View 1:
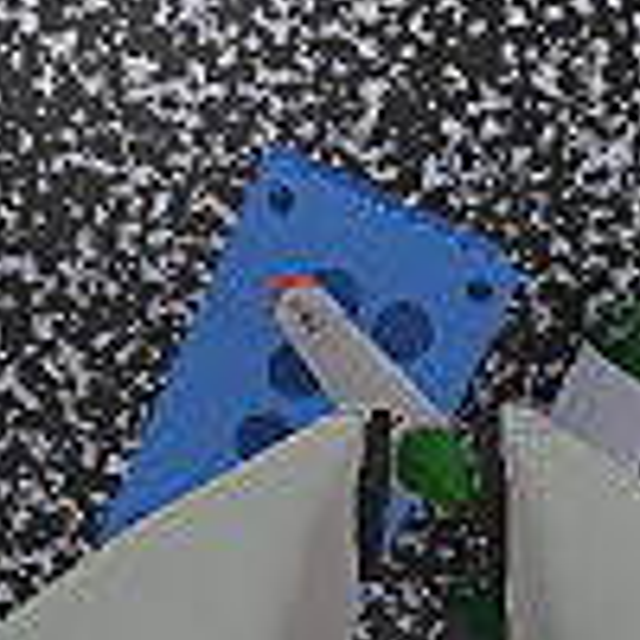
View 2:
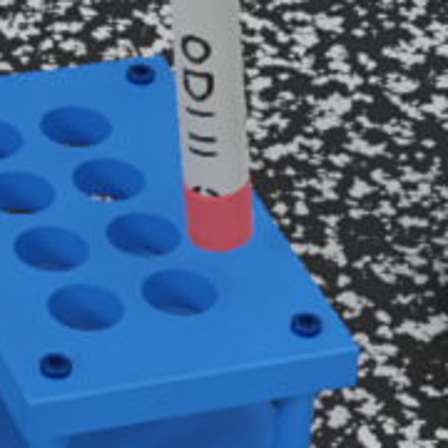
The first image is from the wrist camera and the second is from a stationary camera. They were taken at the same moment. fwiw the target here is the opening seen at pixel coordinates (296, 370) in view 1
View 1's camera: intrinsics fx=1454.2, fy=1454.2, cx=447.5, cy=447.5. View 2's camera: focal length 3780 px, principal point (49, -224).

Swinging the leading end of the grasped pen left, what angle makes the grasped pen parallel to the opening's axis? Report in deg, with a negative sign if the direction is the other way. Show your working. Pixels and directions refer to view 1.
Leading end at (293, 299)
50 mm back along its center line: (355, 374)
If it were straight, that would be at (280, 368)
The difference has a component of 75.3 px right
At about 7.9 px/mm, that's 75.3 / 7.9 = 9.5 mm
Its tail end leans asin(9.5 / 50) = 11° that way, so its leading end points left
So: -11
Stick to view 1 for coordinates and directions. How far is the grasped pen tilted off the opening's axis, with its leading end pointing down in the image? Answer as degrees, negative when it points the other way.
-1
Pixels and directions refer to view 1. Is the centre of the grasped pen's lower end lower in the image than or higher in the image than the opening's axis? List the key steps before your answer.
Leading end at (293, 299), opening at (296, 370)
Gap along the axis ≈ 7.6 mm
Pushed straight in, it lands at (295, 291)
Its miss has a component of 79.5 px up in the image
Scale that way ≈ 5.94 px/mm
Offset = 79.5 / 5.94 = 13.4 mm
So: Higher
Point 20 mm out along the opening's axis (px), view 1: (292, 399)
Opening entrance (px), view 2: (143, 234)
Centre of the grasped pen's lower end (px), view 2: (220, 234)
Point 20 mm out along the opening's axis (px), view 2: (156, 112)
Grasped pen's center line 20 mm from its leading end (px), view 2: (212, 121)
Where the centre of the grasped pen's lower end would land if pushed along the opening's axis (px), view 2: (214, 280)
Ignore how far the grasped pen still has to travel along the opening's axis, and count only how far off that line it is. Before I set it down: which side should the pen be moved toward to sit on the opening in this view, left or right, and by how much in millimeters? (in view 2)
Left, 10.3 millimeters
